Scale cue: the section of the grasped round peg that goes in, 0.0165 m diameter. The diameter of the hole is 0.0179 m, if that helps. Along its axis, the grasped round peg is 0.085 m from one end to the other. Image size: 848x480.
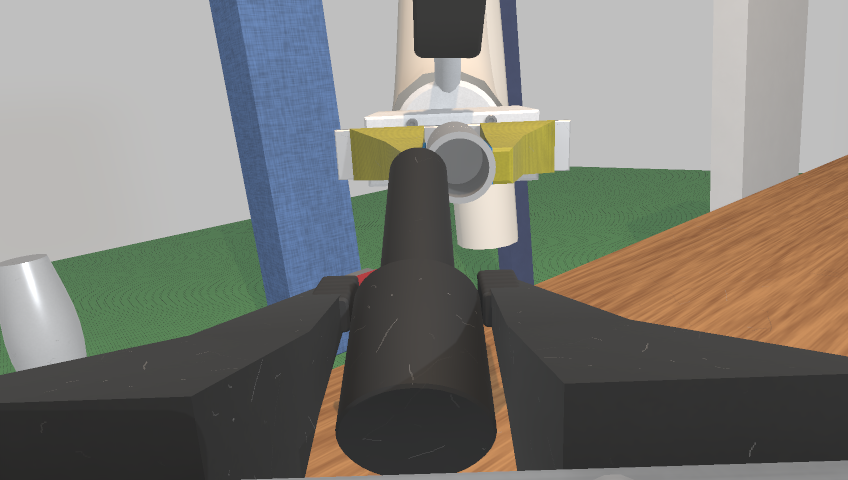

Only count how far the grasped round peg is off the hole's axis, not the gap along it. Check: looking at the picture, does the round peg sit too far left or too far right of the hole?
Too far left
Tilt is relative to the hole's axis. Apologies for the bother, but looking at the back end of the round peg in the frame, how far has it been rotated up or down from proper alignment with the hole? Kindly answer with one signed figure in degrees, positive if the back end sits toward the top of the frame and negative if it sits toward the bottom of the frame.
-21.0°
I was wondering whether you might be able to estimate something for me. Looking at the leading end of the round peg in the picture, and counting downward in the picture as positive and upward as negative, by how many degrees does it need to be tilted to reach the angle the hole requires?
+21.0°
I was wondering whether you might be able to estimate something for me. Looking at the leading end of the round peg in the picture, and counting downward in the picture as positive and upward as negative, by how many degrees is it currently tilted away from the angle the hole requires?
-21.0°
